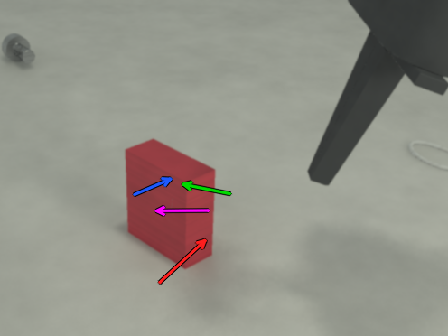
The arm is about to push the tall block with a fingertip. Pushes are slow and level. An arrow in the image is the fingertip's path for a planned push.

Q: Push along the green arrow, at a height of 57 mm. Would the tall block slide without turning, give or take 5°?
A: No.
